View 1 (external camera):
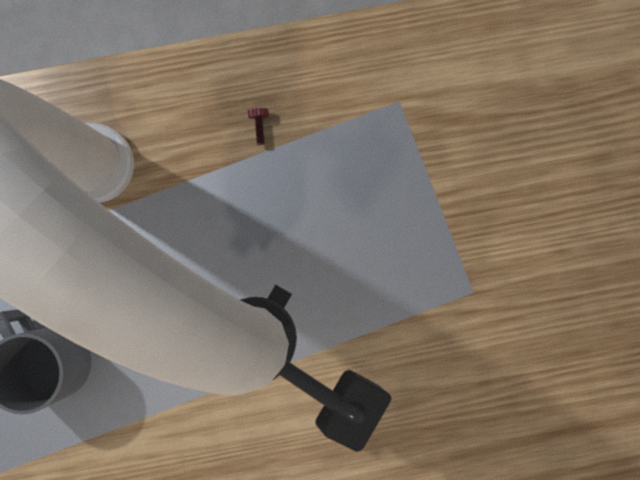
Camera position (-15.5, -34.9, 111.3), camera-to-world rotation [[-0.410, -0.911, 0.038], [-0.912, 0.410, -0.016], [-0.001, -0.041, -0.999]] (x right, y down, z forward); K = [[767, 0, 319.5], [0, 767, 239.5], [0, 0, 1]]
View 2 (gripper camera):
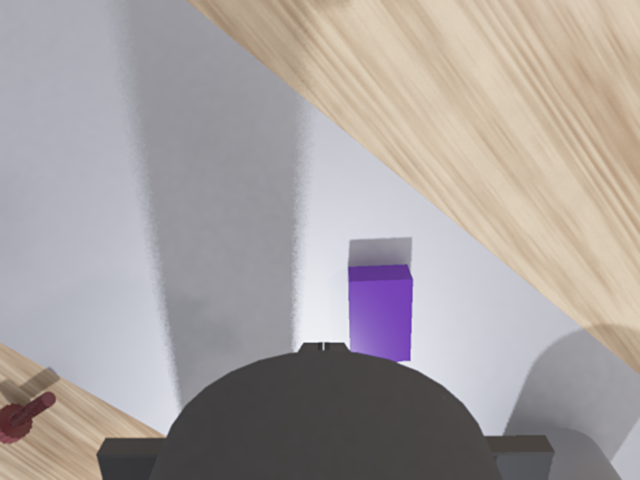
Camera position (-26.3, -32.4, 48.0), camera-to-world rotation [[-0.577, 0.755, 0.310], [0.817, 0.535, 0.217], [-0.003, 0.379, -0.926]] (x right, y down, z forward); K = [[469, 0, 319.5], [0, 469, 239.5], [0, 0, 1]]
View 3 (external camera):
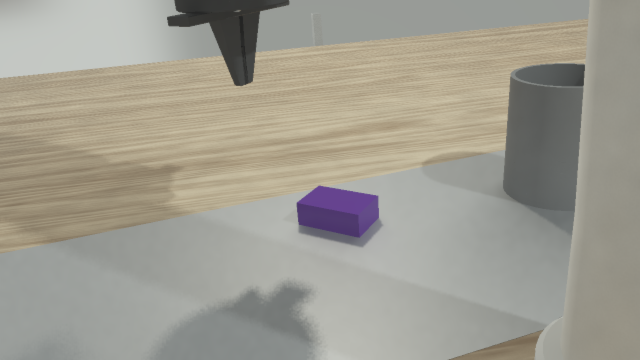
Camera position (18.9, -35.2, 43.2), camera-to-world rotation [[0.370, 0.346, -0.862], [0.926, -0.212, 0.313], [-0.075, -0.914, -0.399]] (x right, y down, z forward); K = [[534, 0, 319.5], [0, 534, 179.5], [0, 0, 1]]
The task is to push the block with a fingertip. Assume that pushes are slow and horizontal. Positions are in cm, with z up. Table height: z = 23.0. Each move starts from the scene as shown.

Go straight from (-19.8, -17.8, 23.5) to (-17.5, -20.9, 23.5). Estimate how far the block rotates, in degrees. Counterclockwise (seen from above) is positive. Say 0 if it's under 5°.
16

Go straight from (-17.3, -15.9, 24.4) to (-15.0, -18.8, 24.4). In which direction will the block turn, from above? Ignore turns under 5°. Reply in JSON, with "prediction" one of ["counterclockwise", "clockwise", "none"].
{"prediction": "clockwise"}

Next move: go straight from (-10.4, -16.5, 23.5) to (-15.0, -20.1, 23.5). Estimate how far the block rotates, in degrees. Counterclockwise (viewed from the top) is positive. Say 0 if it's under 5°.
0

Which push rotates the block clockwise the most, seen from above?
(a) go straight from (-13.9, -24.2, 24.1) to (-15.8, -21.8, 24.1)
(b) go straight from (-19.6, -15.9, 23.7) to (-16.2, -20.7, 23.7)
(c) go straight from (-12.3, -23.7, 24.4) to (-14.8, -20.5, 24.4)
(b)
